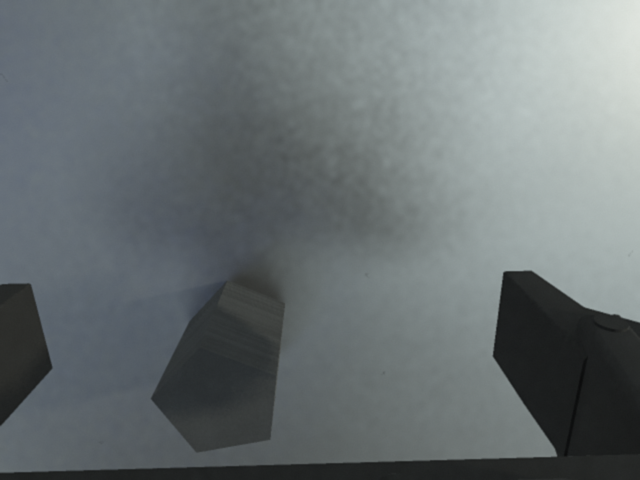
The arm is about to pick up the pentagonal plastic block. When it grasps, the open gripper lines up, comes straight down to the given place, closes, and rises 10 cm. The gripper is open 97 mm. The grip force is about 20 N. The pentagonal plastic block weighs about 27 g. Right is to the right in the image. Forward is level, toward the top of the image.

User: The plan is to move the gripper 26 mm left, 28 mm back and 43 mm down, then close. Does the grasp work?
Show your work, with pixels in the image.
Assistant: Open fingertips: (53, 334) and (354, 326)
Their height above the table: 9 mm
Way in: clear.
The fingers overlap it by 31 mm from their tips.
Width at the pads: 32 mm
Once gripped, the pads press on it head-on.
Weight: about 27 g
Center of mass: (231, 360), 5 mm horizontally from the middle of where it's gripped
The pads can hold that.
Answer: Yes.

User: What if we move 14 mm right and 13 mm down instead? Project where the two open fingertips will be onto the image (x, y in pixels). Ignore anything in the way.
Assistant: (131, 298) and (532, 287)

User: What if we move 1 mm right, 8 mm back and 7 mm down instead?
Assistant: (71, 342) and (487, 331)

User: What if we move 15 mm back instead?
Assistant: (56, 387) and (488, 375)

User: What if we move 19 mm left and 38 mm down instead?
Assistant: (47, 260) and (381, 252)
